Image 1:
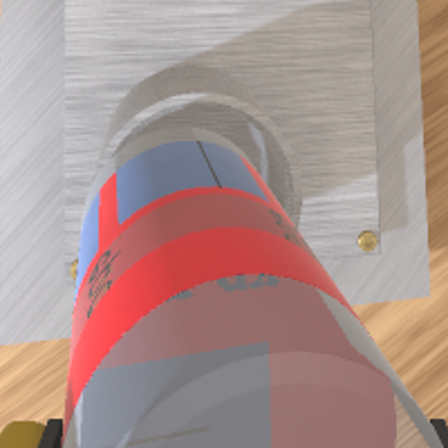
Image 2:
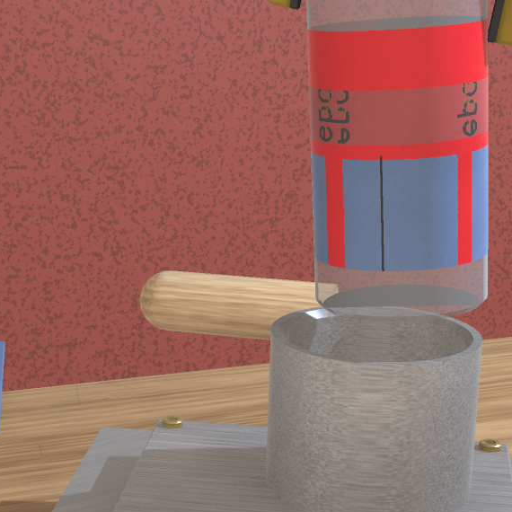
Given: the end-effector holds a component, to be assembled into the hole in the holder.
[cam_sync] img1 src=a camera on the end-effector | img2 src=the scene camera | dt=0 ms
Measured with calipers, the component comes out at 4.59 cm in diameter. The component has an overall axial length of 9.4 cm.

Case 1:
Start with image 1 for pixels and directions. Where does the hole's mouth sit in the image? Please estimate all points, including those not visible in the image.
[198, 201]

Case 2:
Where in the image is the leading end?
[175, 217]

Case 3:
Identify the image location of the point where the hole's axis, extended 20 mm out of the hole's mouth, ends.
[204, 234]

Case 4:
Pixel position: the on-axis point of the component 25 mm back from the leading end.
[188, 266]

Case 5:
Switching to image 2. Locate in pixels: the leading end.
[400, 302]

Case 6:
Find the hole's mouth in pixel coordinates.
[375, 332]

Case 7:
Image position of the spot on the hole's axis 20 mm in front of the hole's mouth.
[379, 262]

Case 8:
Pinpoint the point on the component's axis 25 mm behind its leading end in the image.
[399, 212]

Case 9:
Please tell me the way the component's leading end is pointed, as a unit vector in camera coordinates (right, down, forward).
[0.07, 0.97, 0.25]

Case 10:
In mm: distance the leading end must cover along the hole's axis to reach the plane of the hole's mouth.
9.1 mm

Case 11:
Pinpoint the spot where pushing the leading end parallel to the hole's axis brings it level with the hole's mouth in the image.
[398, 334]

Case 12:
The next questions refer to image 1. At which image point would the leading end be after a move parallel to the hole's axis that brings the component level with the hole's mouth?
[174, 203]

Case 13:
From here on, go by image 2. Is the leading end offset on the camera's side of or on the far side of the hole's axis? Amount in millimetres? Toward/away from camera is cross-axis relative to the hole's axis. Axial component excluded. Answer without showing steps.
0.1 mm to the camera's side

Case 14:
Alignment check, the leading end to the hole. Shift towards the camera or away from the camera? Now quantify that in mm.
0.1 mm away

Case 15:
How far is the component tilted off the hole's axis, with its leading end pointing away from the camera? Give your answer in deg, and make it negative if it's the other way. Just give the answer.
-1

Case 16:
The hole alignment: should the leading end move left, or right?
Left

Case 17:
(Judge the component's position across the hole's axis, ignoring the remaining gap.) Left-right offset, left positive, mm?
-6.3 mm

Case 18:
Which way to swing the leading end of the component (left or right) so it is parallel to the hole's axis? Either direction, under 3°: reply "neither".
Left

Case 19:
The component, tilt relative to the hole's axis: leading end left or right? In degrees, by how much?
4° right

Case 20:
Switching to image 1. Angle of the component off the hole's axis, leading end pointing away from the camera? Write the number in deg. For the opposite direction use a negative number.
-2
